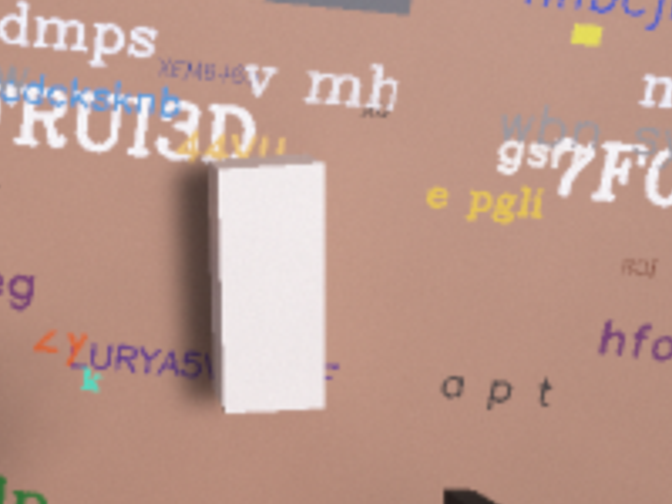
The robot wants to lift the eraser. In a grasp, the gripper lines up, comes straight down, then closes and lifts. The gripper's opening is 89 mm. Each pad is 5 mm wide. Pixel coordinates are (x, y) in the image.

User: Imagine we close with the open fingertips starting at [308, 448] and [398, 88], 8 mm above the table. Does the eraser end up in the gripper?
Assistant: No.
